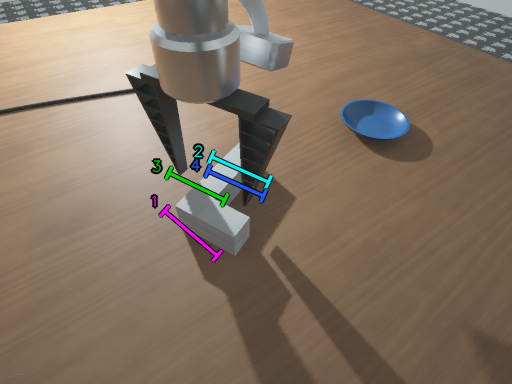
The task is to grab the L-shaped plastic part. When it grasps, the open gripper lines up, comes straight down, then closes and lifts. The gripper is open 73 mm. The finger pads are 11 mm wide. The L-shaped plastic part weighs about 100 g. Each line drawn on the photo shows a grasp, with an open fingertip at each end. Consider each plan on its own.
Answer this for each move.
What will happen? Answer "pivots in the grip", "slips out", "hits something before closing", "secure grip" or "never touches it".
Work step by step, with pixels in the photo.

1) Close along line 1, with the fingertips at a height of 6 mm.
Open fingertips: [164, 210] and [217, 255]
Way in: clear.
The fingers overlap it by 24 mm from their tips.
They meet a corner or a slope.
That's too steep for friction to hold.
Answer: slips out

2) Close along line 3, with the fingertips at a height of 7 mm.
Open fingertips: [168, 172] and [224, 200]
Way in: a finger hits the L-shaped plastic part at [223, 189].
Answer: hits something before closing
